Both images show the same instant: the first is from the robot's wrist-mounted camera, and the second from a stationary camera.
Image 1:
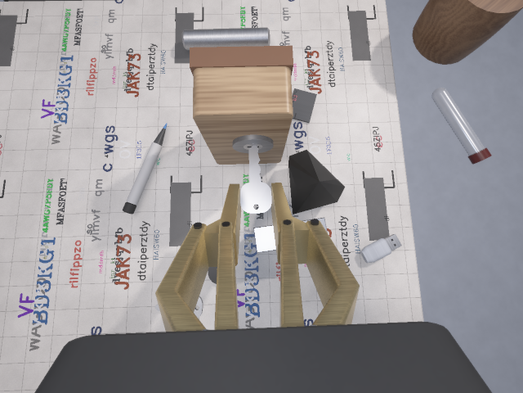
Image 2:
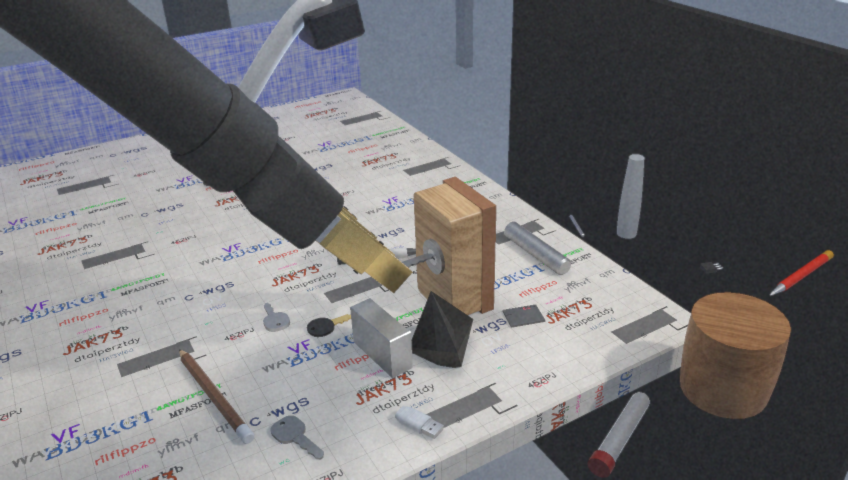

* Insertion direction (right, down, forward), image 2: [0.86, -0.29, 0.42]
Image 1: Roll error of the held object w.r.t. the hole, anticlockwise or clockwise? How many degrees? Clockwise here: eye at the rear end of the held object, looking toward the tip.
Unclear from this view: somewhere between 10 degrees clockwise and 18 degrees anticlockwise. A closer look or another angle would help.
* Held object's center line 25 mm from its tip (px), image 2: (407, 264)
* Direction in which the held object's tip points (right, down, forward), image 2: [0.86, -0.29, 0.42]
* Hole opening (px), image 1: (253, 146)
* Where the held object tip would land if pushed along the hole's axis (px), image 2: (432, 255)
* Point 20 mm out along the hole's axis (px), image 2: (412, 264)
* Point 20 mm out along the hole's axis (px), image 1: (253, 172)
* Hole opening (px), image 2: (432, 257)
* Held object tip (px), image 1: (254, 145)
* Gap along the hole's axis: 0.1 mm
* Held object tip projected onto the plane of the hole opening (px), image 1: (254, 145)
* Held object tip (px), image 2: (432, 255)
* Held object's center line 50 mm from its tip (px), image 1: (256, 211)
